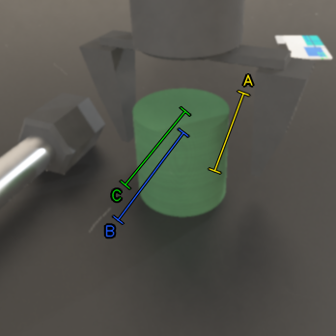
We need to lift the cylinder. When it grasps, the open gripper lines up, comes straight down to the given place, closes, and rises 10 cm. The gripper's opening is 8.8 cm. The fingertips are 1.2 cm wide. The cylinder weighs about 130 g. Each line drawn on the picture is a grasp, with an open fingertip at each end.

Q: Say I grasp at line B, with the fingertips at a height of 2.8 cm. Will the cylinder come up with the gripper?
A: No
